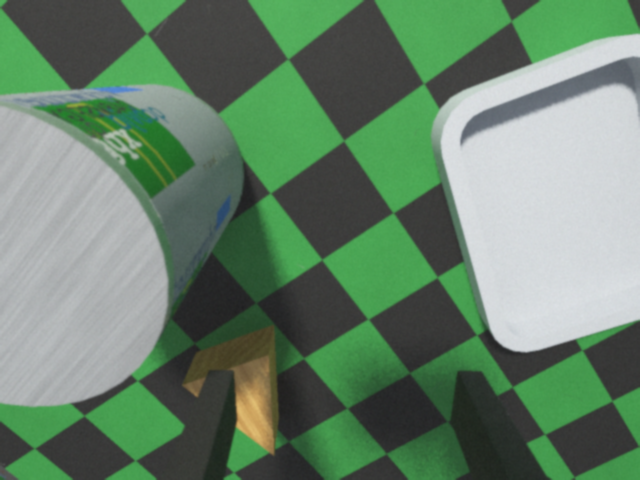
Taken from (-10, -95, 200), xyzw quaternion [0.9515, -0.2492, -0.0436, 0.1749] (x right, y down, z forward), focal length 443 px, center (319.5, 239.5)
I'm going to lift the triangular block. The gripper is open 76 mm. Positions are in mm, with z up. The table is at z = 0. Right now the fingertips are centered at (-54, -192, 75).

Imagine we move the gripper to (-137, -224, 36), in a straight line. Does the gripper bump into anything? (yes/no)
no

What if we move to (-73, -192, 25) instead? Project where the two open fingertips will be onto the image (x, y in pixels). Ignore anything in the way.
(218, 340) and (383, 340)

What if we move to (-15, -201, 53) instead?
(344, 334) and (540, 335)
